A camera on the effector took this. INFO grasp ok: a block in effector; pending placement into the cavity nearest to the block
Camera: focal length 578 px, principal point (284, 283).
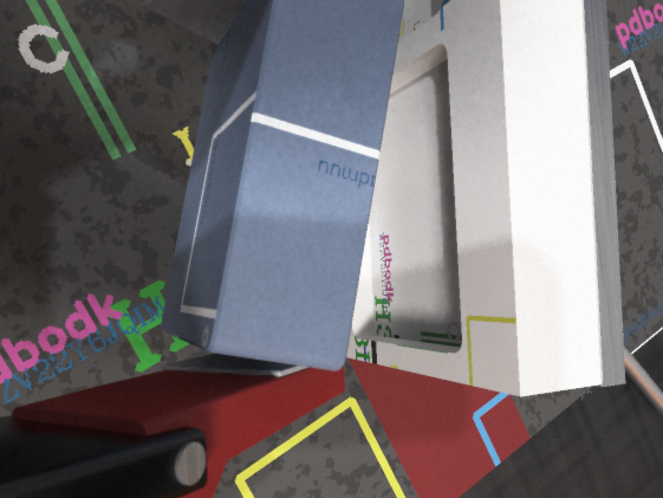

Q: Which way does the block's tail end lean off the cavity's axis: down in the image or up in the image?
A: Up
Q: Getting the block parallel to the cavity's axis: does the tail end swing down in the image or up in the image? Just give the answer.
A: Down
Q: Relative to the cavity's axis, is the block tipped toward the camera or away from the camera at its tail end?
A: Away
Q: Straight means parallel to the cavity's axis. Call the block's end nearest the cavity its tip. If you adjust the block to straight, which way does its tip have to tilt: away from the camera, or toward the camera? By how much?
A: Away from the camera, 2 degrees
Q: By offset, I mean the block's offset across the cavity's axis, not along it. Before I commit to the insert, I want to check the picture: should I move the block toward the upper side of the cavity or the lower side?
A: Move it toward the lower side in the picture.
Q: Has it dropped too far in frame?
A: No
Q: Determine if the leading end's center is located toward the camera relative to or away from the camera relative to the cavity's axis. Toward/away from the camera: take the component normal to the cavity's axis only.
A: Toward
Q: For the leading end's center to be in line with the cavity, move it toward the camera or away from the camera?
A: Away
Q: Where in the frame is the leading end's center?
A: (317, 198)
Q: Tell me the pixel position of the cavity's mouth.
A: (392, 212)
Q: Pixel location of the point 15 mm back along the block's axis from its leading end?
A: (239, 178)
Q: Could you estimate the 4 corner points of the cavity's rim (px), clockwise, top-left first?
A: (340, 109), (446, 38), (462, 354), (352, 337)
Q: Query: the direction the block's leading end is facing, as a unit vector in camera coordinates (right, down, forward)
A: [0.92, 0.19, 0.35]
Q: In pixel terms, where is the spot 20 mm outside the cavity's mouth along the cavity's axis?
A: (310, 213)
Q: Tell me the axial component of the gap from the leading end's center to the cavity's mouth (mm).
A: 25.7 mm
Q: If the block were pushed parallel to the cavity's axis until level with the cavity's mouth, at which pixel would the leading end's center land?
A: (435, 198)
